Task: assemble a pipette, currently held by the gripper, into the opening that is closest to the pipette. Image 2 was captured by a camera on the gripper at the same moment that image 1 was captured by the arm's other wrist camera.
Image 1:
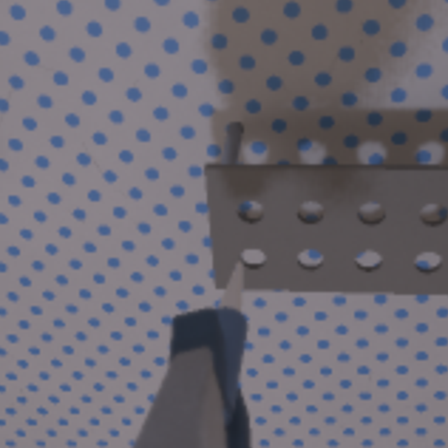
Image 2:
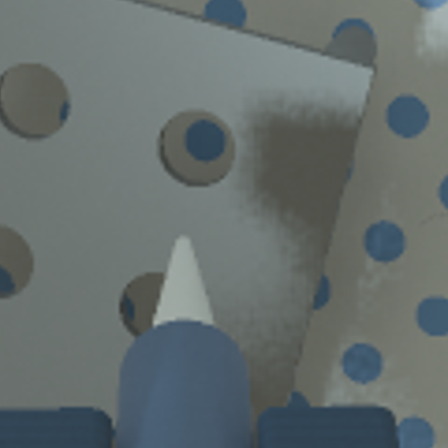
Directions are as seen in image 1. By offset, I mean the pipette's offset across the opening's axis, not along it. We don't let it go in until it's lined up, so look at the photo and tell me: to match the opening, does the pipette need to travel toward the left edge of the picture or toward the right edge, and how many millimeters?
Toward the right edge, 0.8 mm
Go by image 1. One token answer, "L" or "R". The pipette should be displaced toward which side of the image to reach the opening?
R
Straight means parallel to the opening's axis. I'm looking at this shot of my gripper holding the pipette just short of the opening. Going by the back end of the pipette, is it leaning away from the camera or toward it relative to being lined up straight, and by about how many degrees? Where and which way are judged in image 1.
Toward the camera, 13°
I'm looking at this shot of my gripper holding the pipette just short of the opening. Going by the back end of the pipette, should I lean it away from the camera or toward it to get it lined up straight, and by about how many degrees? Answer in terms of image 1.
Away from the camera, 13°
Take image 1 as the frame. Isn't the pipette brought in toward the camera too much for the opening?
Yes
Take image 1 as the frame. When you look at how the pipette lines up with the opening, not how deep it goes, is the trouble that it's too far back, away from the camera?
No
